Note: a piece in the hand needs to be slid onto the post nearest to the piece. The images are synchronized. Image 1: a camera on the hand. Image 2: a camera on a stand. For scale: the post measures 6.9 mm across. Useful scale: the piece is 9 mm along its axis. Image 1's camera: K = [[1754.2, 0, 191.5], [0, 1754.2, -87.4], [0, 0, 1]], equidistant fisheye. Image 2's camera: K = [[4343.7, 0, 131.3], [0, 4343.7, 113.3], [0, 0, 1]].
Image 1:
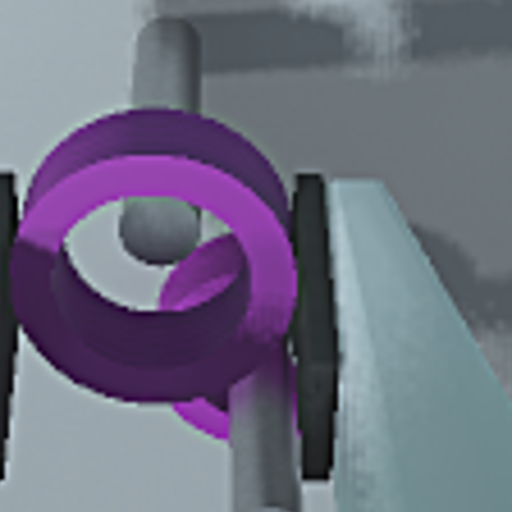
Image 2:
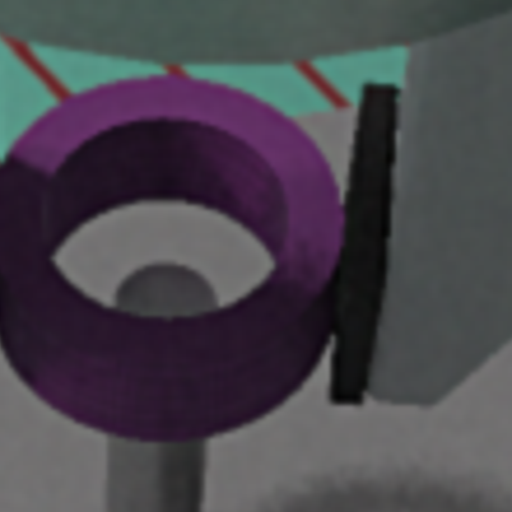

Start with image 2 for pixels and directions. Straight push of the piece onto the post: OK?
Yes. It's lined up and straight, so slide it straight on.

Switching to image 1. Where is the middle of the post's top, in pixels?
(159,230)

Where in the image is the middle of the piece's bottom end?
(157,230)

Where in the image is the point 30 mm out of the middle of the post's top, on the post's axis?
(150,440)

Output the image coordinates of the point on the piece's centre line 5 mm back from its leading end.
(154,259)

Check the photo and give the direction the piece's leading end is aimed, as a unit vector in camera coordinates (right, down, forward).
[0.02, -0.29, 0.96]

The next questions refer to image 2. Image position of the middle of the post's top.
(165,306)

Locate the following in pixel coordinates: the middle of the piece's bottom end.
(163,298)

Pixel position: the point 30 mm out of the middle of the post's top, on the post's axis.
(182,29)

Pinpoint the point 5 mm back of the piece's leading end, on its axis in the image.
(164,254)

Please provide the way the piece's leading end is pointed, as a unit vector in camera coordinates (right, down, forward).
[-0.01, 0.61, 0.80]

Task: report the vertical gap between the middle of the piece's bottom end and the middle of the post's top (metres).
0.0005

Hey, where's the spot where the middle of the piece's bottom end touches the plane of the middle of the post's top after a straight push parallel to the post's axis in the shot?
(162,302)

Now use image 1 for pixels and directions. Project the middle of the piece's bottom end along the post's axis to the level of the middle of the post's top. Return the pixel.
(157,228)

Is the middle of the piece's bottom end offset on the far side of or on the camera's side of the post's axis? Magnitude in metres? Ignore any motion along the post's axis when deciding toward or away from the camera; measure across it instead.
0.0003 m to the camera's side
